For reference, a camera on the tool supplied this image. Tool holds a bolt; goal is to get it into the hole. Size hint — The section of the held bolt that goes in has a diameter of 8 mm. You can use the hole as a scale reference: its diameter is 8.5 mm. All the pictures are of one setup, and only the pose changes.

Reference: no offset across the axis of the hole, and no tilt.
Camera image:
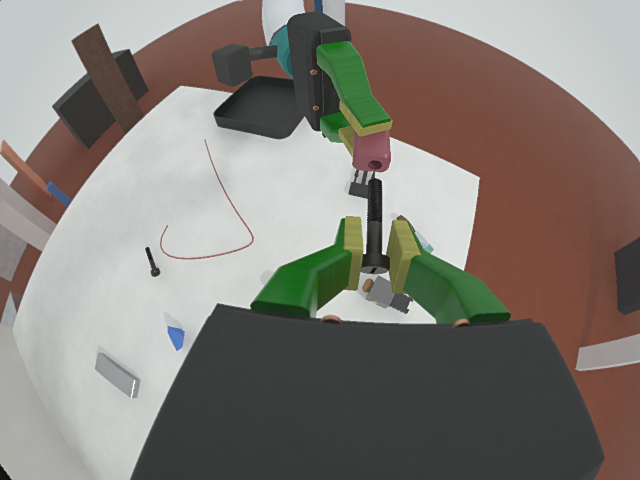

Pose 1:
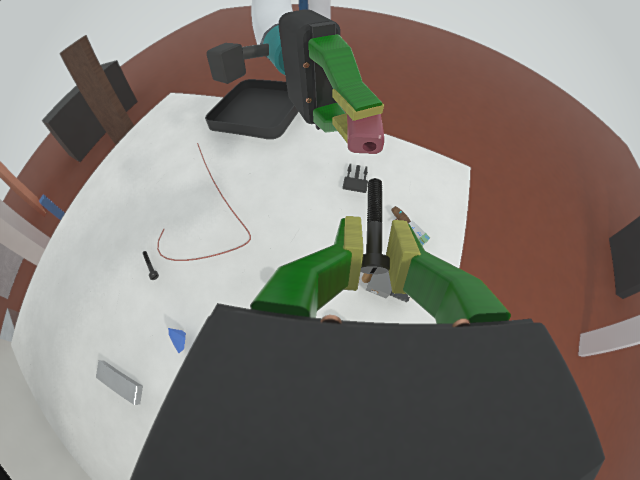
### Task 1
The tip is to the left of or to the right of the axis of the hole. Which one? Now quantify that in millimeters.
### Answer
1 mm right
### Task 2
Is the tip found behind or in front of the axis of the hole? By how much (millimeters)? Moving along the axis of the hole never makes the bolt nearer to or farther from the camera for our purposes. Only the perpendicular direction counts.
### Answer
2 mm behind
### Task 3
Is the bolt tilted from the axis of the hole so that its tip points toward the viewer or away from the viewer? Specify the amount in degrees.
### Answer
0°
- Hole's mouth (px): (369, 146)
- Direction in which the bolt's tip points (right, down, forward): [0.10, -0.91, 0.40]

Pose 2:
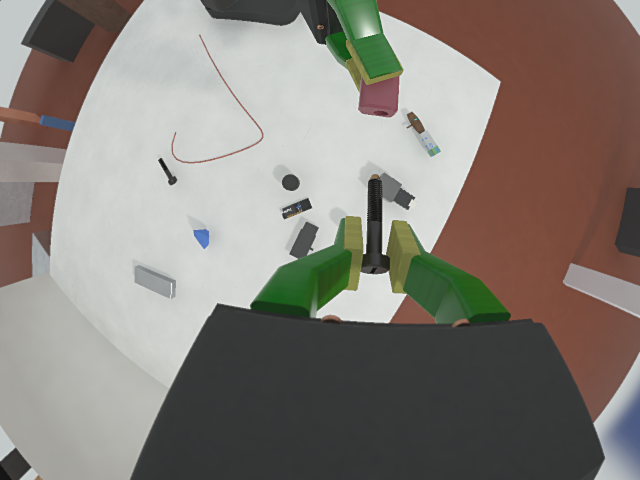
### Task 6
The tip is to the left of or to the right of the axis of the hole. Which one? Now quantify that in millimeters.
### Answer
0 mm
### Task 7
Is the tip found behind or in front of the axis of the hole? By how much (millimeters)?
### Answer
2 mm in front
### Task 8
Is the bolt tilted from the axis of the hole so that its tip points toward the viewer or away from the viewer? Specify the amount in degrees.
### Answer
33° away
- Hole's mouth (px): (380, 113)
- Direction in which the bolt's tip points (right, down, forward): [0.10, -0.91, 0.40]

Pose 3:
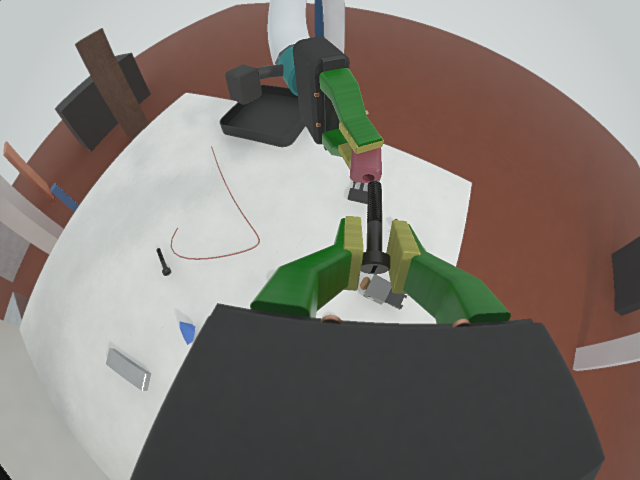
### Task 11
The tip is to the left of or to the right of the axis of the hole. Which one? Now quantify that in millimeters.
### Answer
4 mm right
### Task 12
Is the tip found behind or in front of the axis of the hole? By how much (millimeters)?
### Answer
24 mm in front
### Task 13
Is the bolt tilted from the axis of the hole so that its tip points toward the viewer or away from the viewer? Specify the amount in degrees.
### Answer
4° away
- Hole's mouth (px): (368, 177)
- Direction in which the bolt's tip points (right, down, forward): [0.10, -0.88, 0.47]

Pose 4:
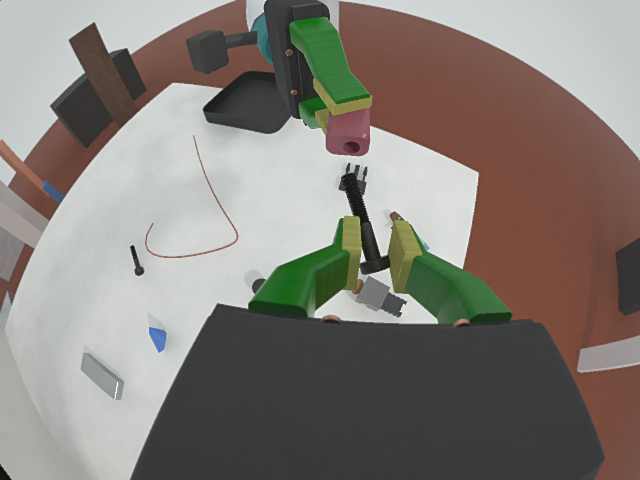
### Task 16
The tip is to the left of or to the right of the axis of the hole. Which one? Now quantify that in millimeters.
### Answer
1 mm left
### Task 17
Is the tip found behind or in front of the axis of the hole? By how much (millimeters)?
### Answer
11 mm behind
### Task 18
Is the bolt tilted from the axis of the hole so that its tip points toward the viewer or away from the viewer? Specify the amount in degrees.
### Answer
19° toward
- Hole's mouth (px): (351, 147)
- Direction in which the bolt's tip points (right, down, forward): [-0.27, -0.96, 0.10]

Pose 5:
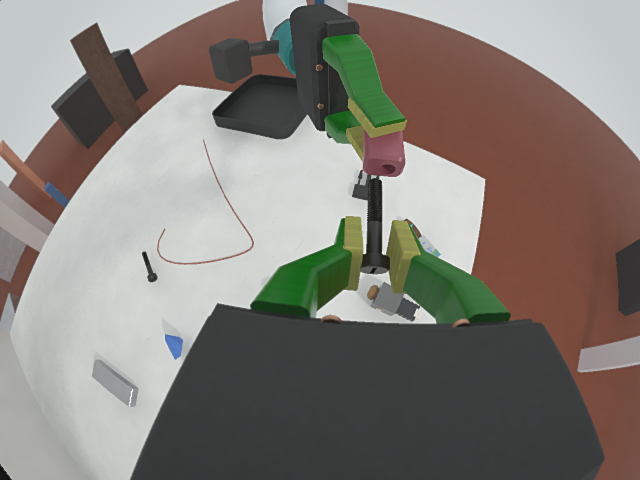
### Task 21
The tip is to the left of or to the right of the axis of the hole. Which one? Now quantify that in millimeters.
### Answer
7 mm left
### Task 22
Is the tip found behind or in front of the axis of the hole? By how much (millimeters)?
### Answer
8 mm behind
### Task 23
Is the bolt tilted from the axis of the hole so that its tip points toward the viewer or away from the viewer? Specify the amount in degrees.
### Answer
0°
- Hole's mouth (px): (387, 169)
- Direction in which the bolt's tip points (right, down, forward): [0.10, -0.91, 0.40]

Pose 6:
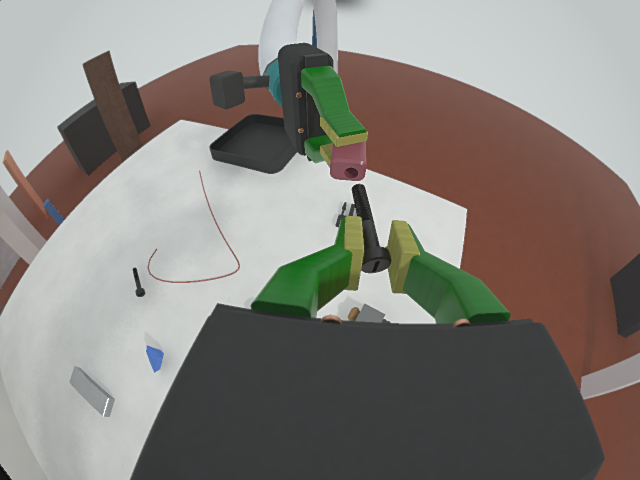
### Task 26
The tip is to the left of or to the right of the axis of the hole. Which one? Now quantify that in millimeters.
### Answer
4 mm right
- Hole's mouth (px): (351, 173)
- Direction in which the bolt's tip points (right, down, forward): [-0.09, -0.82, 0.57]
